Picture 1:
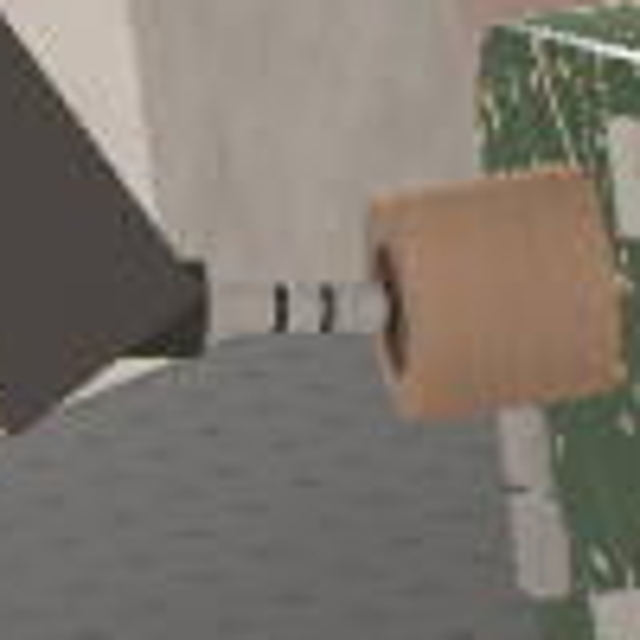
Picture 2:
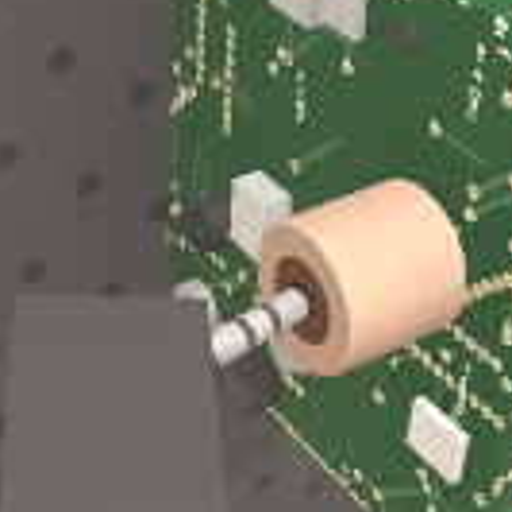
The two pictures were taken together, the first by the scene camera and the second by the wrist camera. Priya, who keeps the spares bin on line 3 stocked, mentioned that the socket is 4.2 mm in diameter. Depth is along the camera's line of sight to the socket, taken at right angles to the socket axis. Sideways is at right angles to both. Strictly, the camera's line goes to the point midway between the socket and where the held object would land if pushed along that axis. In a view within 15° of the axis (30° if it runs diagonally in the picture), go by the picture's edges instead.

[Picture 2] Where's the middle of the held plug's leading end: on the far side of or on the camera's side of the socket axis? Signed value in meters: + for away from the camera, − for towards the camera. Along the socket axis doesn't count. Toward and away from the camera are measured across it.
0.0000

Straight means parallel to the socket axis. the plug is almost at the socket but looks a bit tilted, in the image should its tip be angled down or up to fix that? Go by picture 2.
its tip should be angled down.

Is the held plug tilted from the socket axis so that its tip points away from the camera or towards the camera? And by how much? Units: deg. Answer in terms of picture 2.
away, 6°
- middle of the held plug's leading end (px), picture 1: [386, 309]
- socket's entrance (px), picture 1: [391, 309]
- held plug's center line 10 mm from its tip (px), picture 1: [252, 308]
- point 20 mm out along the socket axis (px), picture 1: [125, 351]
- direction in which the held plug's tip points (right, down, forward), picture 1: [0.99, -0.01, 0.16]
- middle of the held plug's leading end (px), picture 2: [299, 301]
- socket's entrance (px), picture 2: [301, 300]
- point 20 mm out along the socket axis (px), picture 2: [132, 365]
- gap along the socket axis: 0.0003 m
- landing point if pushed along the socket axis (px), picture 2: [302, 300]
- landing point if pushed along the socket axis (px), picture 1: [390, 308]
